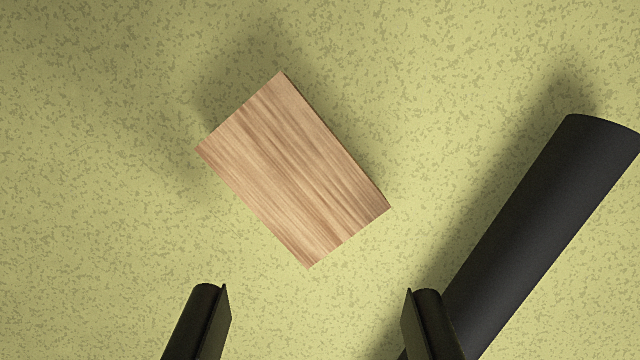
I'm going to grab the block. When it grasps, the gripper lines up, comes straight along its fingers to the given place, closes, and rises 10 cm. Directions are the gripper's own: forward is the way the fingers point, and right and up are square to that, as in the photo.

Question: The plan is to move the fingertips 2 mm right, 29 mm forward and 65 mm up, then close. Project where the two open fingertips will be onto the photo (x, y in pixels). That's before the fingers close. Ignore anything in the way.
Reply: [232, 98] and [418, 103]

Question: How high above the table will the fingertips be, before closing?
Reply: 30 mm

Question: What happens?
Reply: The fingers miss it, and close on air.
